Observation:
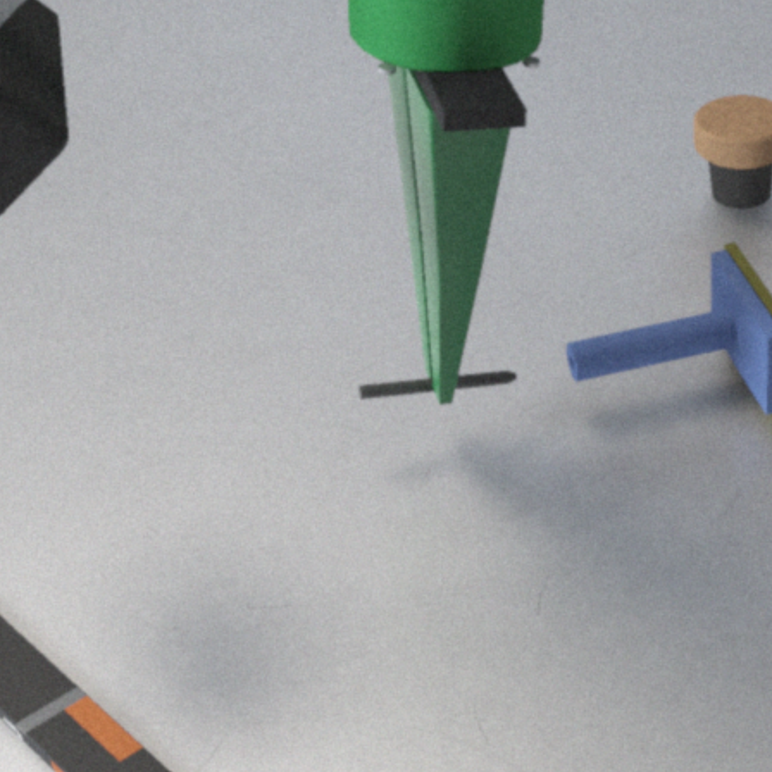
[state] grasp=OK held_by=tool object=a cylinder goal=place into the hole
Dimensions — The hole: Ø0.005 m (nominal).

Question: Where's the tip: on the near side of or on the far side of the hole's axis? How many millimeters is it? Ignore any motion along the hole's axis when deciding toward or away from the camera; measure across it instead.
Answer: Can't tell exactly from this view: somewhere between 10.0 mm to the near side and 3.0 mm to the far side. I'd look again from closer, or from another side.

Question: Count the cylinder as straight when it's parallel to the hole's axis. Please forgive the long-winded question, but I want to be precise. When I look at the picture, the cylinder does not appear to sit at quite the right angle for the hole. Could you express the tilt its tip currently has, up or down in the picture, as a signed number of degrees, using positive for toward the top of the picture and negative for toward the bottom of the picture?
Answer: -6.2°

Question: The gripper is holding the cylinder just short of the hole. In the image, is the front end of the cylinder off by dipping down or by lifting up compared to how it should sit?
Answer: down

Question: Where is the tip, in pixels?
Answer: [515, 376]

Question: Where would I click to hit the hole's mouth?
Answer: [571, 362]

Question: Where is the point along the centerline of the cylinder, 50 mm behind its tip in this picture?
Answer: [363, 392]

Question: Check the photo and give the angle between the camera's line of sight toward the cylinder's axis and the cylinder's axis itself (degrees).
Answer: 76.2 degrees

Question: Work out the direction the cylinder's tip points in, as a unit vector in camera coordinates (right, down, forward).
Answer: [0.93, -0.14, 0.33]

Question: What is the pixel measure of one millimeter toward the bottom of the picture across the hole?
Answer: 3.0

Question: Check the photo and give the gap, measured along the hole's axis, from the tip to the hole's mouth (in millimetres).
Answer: 19.1 mm

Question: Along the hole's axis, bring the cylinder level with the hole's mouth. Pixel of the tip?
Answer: [571, 364]

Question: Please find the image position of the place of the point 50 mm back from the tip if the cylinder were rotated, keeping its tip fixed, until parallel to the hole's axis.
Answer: [365, 409]

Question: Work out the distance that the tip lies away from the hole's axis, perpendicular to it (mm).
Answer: 0.7 mm
